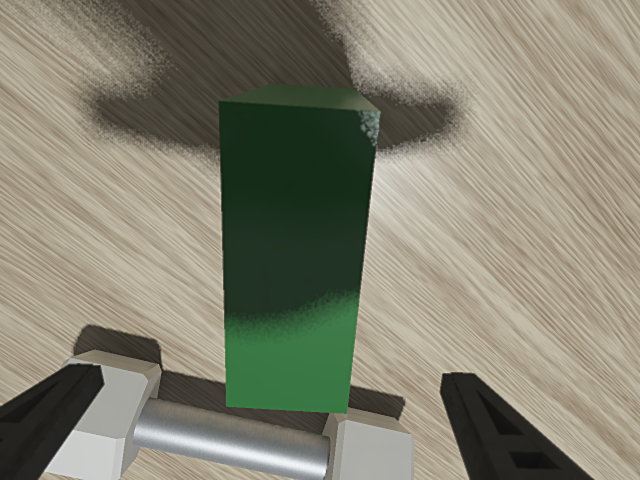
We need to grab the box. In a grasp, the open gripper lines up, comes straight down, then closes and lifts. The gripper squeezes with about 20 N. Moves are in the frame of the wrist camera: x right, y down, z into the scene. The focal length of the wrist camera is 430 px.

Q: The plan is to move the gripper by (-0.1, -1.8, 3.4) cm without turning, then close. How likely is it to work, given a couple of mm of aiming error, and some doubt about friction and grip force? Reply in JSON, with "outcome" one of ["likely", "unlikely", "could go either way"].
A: {"outcome": "likely"}
